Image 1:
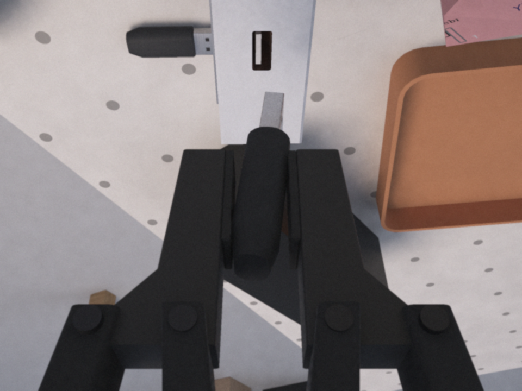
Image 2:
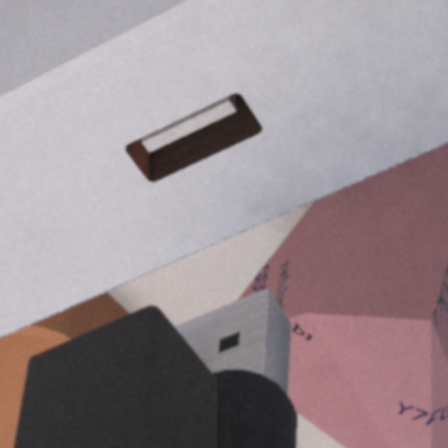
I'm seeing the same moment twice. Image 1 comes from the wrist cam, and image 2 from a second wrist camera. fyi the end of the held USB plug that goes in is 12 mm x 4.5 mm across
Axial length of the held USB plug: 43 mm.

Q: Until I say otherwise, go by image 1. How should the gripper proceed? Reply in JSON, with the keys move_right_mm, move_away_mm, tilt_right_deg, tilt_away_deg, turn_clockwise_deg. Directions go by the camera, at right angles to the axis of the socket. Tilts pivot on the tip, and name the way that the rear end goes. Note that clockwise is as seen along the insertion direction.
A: {"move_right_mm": -2.3, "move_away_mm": 1.0, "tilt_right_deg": 8, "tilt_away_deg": 0, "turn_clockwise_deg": 1}
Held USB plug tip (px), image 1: [274, 110]
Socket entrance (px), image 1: [261, 51]
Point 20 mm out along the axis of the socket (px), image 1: [264, 102]
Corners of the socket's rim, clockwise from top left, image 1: [252, 30], [272, 30], [271, 70], [252, 70]
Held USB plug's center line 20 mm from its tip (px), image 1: [264, 175]
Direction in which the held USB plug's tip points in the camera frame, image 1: [0.12, -0.79, 0.60]
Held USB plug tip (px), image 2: [219, 330]
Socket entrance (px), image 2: [193, 139]
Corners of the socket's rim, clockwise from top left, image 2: [122, 146], [238, 90], [265, 131], [150, 184]
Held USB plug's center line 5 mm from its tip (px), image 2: [215, 367]
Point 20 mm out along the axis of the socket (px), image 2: [195, 284]
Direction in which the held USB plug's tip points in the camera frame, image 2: [0.07, -0.73, 0.68]
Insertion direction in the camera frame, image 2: [-0.01, -0.80, 0.60]
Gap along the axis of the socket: 2.43 cm
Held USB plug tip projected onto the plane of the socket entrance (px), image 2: [214, 150]
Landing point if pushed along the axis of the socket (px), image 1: [270, 47]
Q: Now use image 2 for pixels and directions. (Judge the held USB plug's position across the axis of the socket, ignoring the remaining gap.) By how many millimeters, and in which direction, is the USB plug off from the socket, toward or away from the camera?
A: 1.4 mm away from the camera
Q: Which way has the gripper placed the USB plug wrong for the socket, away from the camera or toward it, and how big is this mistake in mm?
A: Away from the camera, 1.4 mm.
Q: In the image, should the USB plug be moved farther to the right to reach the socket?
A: No
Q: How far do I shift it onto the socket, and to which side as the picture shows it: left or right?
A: 2.0 mm to the left
